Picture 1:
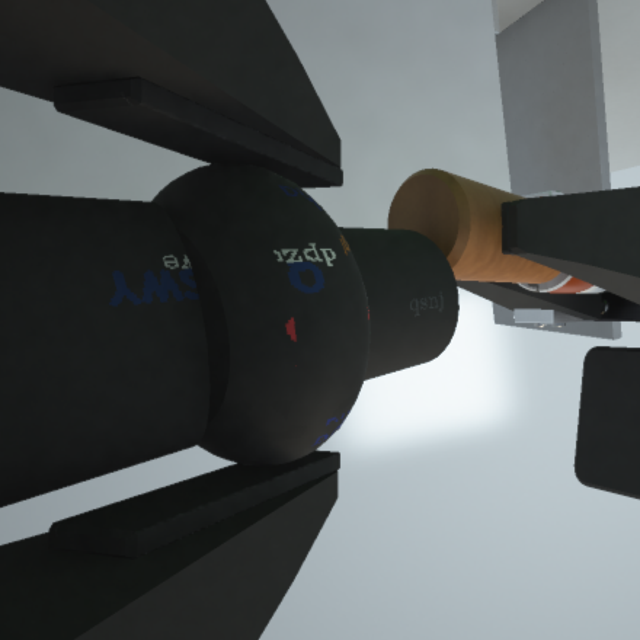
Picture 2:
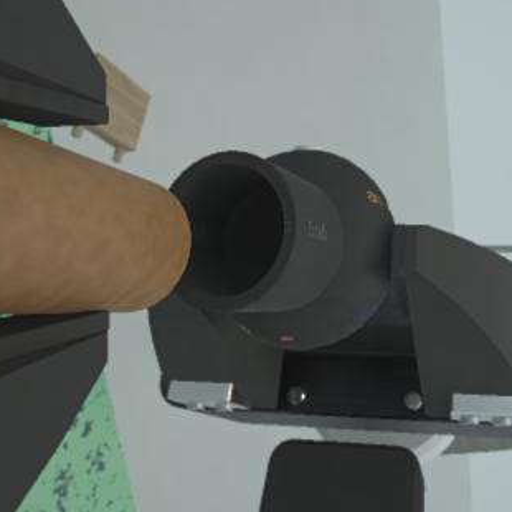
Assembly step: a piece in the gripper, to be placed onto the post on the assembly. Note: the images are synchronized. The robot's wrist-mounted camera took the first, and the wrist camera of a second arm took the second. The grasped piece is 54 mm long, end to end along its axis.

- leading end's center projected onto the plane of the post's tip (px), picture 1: (413, 298)
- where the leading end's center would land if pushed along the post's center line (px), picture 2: (218, 228)
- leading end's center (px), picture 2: (222, 229)
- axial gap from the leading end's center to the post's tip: 1.2 mm
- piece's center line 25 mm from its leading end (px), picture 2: (296, 246)
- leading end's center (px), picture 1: (407, 298)
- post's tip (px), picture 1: (421, 223)

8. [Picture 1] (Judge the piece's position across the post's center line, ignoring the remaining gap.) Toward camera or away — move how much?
1.1 mm toward the camera.
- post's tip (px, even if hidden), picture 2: (134, 245)

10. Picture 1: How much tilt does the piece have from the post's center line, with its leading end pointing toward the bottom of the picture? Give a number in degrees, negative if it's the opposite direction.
-5

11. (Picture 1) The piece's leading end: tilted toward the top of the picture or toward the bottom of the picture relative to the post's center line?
up
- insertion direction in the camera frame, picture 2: [-0.19, -0.17, -0.97]
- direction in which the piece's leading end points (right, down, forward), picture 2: [-0.28, -0.15, -0.95]
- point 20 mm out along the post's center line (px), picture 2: (203, 258)
